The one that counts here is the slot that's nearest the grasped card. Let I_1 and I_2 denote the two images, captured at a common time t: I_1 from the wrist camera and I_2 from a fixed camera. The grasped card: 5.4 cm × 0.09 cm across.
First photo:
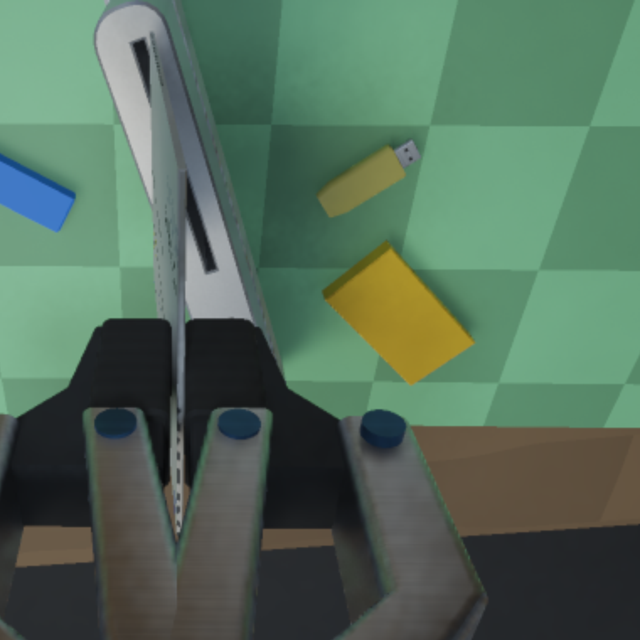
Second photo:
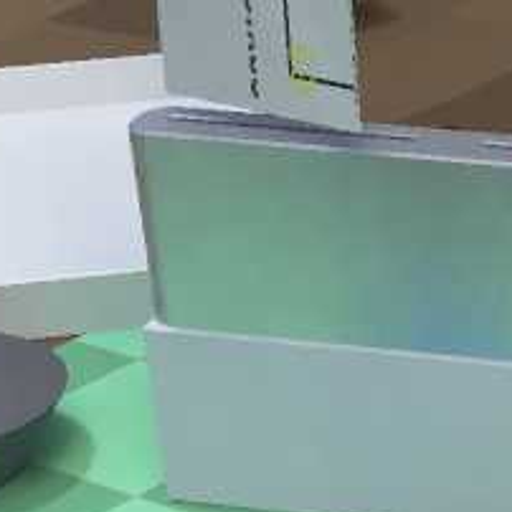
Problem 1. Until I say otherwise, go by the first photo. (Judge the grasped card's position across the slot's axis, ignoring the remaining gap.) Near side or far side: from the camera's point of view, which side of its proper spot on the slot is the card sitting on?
Near side
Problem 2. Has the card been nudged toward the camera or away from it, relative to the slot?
Toward it
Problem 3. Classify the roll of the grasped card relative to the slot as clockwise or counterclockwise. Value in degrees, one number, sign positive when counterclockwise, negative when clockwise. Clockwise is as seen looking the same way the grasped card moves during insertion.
-17.9
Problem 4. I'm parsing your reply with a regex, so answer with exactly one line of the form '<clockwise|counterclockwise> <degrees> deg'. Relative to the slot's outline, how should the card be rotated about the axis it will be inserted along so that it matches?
counterclockwise 17.9 deg
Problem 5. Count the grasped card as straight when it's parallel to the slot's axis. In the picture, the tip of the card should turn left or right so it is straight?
right
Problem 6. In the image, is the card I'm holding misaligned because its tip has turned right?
No
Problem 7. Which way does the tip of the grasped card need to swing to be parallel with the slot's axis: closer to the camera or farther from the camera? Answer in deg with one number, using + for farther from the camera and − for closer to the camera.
-1.2
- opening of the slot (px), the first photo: [178, 167]
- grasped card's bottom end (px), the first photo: [153, 164]
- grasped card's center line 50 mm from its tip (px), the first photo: [165, 261]
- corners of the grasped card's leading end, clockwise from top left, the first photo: [149, 38], [153, 38], [157, 269], [153, 269]
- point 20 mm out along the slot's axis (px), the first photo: [178, 200]
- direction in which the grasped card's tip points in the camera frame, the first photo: [-0.05, -0.58, 0.81]
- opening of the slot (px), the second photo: [290, 127]
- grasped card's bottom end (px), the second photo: [261, 112]
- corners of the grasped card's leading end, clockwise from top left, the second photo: [170, 93], [173, 92], [356, 131], [353, 132]
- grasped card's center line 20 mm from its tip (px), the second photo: [253, 16]
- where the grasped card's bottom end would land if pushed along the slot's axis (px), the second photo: [264, 133]
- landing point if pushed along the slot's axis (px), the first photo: [154, 158]
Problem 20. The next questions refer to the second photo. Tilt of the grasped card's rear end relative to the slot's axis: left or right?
right
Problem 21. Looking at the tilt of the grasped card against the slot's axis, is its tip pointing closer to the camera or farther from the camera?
closer
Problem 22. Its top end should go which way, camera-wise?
Toward the camera.
